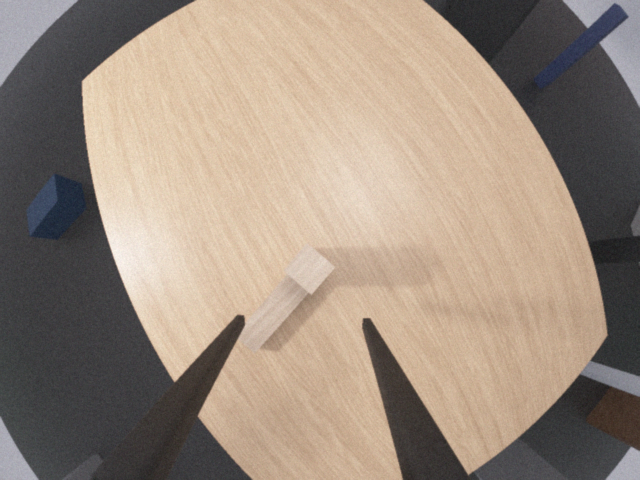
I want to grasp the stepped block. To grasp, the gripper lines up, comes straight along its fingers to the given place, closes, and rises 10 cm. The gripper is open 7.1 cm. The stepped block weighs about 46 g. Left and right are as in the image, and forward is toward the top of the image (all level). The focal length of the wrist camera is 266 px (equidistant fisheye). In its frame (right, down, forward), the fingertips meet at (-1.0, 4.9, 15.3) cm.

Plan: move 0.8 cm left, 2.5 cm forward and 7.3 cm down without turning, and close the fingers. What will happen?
It slips out as the fingers close.

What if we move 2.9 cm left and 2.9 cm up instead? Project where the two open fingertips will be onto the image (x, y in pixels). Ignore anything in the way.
(180, 326) and (312, 337)

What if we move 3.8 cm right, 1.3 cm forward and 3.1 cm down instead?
(309, 294) and (407, 293)

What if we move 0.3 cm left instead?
(239, 319) and (356, 323)

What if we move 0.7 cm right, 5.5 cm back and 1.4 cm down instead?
(263, 390) and (366, 392)

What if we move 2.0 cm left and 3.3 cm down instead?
(231, 309) and (327, 313)

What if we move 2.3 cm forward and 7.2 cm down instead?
(267, 276) and (349, 277)

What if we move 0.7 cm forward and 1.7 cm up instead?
(236, 314) and (367, 318)
